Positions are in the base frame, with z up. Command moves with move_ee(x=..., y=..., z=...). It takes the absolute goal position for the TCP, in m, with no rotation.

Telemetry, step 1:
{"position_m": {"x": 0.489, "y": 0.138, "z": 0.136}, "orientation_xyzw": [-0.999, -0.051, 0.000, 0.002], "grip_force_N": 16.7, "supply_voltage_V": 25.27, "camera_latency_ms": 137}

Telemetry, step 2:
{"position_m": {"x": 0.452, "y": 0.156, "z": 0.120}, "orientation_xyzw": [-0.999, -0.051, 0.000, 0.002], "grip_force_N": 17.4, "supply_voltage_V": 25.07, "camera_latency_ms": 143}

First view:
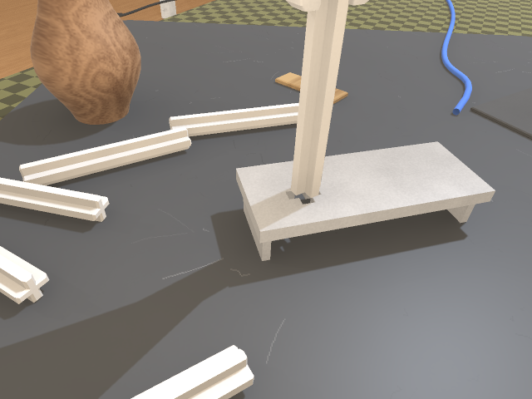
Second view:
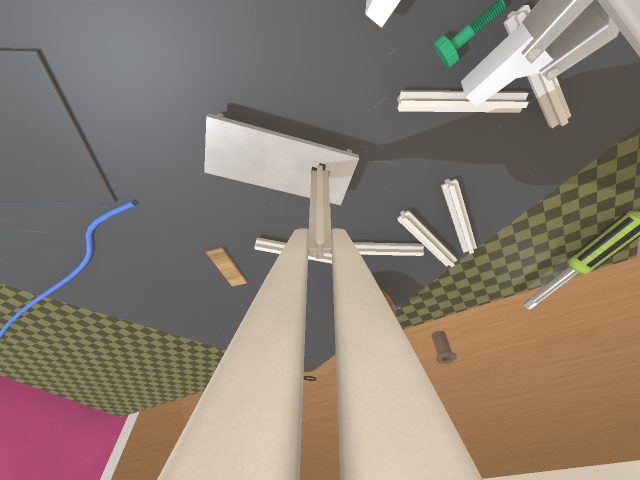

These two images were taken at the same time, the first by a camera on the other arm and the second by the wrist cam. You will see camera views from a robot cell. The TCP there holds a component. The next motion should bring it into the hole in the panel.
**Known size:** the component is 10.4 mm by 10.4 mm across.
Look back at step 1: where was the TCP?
{"x": 0.489, "y": 0.138, "z": 0.136}

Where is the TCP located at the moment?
{"x": 0.452, "y": 0.156, "z": 0.120}

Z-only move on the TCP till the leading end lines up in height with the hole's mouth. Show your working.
Now at {"x": 0.452, "y": 0.156, "z": 0.120}
Move by {"x": 0.000, "y": 0.000, "z": -0.001}
x: 0.452 + 0.000 = 0.452
y: 0.156 + 0.000 = 0.156
z: 0.120 - 0.001 = 0.119
=> move_ee(x=0.452, y=0.156, z=0.119)

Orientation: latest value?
[-0.999, -0.051, 0.000, 0.002]
